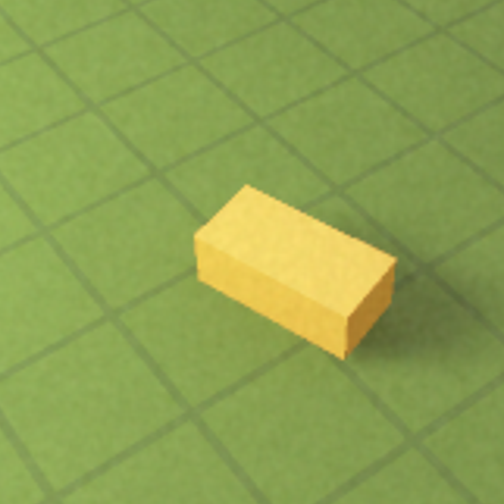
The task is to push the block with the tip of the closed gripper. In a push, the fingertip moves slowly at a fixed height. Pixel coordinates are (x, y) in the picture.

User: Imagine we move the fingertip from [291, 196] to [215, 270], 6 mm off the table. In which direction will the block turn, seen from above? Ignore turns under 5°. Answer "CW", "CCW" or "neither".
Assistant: CCW
